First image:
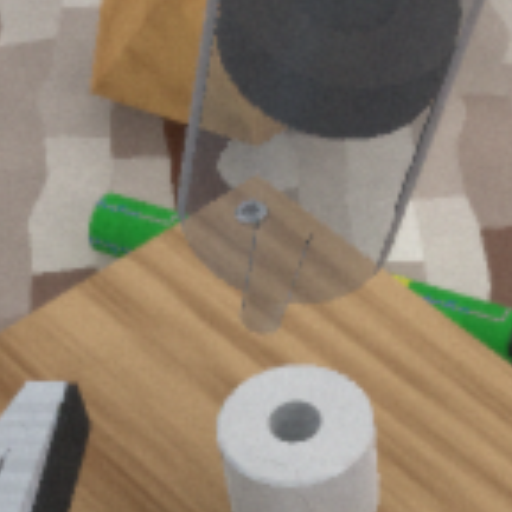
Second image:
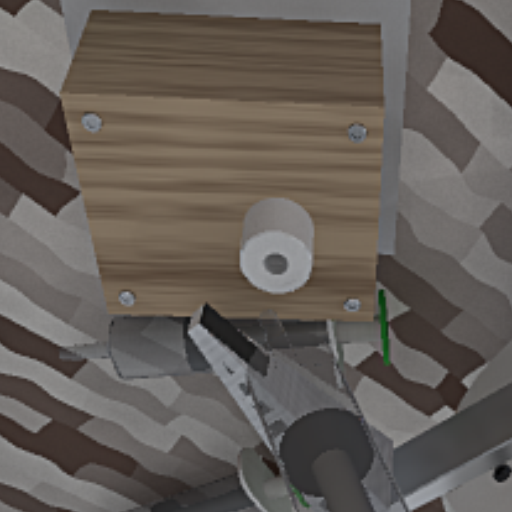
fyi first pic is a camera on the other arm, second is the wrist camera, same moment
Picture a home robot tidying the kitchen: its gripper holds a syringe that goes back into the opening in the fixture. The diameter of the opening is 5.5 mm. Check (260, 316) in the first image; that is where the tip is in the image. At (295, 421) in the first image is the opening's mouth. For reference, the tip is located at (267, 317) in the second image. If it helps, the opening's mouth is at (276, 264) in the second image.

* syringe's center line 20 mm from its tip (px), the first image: (291, 199)
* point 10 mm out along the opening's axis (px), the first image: (286, 358)
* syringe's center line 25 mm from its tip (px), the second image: (300, 392)
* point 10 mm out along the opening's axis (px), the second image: (273, 292)
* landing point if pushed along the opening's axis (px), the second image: (271, 269)
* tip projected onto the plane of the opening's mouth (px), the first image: (277, 424)
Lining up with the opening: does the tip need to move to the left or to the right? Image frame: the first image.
right
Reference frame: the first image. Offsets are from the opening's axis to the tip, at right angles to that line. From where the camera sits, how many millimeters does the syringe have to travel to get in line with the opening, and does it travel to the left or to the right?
1.8 mm, to the right
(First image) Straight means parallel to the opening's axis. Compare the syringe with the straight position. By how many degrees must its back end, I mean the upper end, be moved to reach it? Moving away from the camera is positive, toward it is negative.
+14°
